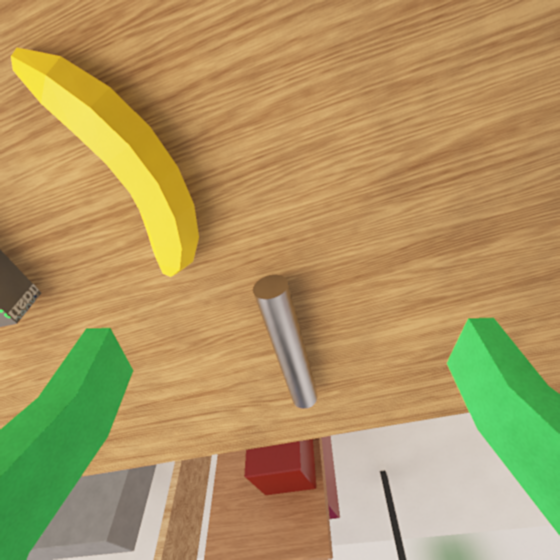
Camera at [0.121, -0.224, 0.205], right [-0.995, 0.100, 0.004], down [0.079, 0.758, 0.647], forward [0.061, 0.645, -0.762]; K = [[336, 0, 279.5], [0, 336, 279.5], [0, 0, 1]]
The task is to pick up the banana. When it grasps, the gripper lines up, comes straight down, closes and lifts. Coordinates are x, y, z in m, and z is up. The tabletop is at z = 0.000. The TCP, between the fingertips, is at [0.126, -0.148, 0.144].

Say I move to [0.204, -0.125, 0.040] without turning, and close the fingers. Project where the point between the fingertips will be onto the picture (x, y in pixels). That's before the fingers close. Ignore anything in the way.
[153, 235]

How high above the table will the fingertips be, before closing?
0.040 m

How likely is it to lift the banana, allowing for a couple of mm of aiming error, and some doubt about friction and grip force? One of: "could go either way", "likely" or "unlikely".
unlikely
